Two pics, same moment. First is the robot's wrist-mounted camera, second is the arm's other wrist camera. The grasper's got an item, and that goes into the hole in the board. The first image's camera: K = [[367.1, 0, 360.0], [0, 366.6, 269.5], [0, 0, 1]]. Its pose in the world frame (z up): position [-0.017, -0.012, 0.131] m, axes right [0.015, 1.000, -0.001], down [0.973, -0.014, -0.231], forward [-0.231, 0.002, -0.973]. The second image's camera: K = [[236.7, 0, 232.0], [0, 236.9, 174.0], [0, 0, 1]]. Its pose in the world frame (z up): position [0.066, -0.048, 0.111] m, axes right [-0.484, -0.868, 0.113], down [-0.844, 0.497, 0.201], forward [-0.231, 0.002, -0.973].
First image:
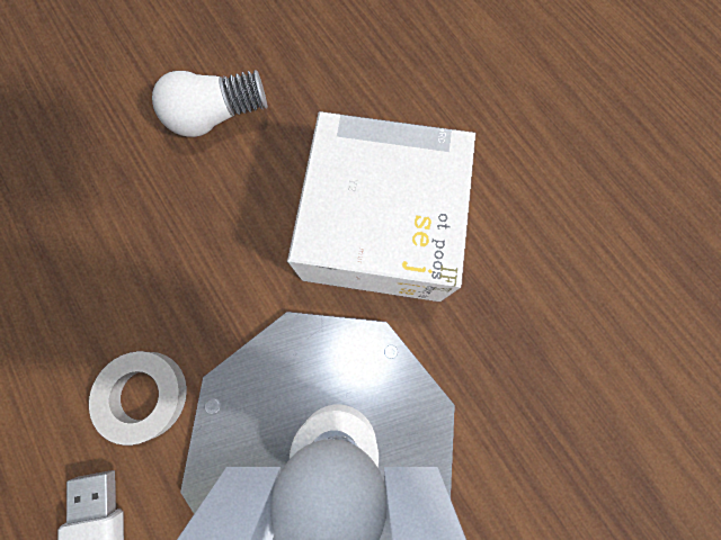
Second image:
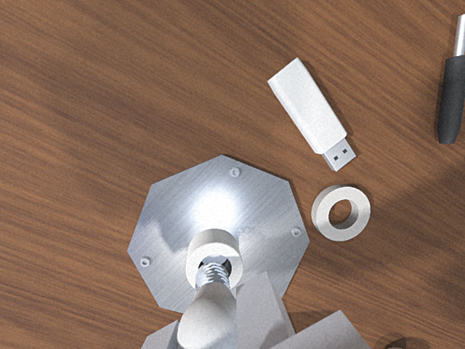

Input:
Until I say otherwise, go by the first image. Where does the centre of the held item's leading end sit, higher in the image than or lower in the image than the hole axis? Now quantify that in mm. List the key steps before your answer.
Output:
Leading end at [338, 461], hole at [333, 458]
Gap along the axis ≈ 3.2 mm
Pushed straight in, it lands at [339, 458]
Its miss has a component of 0.1 px toward the bottom of the picture
Scale that way ≈ 3.86 px/mm
Offset = 0.1 / 3.86 = 0.0 mm
Answer: 0.0 mm
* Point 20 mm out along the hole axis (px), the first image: [327, 481]
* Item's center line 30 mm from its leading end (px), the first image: [329, 504]
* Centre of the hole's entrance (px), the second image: [215, 269]
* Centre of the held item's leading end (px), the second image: [211, 275]
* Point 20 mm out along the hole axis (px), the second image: [217, 302]
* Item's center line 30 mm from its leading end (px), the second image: [215, 337]
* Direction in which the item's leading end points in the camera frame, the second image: [-0.12, -0.20, 0.97]
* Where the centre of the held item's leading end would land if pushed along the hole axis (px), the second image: [211, 271]
